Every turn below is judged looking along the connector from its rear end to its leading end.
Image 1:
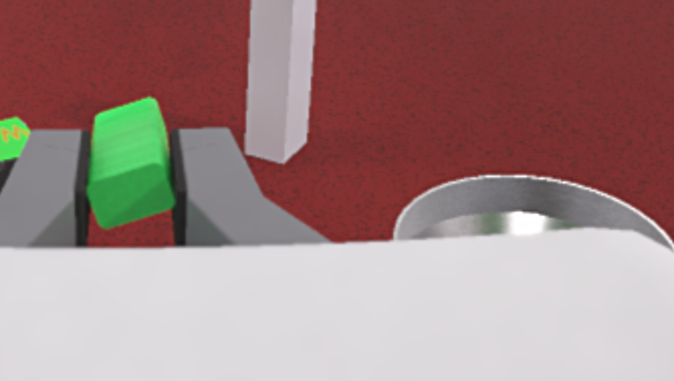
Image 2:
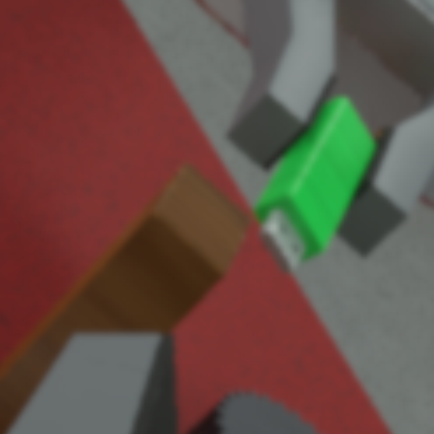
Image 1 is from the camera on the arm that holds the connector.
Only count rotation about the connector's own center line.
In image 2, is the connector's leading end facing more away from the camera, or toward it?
Toward
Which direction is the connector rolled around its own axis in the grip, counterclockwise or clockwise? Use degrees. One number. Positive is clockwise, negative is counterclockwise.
-18
